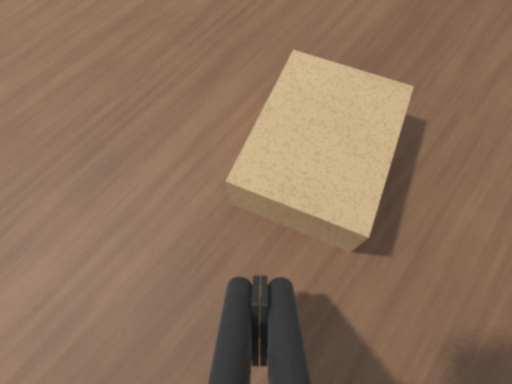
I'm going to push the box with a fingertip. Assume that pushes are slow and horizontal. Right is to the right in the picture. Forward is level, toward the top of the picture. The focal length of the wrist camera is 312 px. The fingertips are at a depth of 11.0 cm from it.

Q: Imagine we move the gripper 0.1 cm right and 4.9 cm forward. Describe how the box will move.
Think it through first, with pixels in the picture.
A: The push goes from (259, 303) to (261, 178).
In the picture, it goes mostly up.
The center of mass is at (320, 146). Projected to the push's height, it's at (323, 137).
The push's line passes left of the center of mass.
Pushing up, left of the center of mass, turns it clockwise.
Answer: It slides, and turns clockwise by about 15° (seen from above).
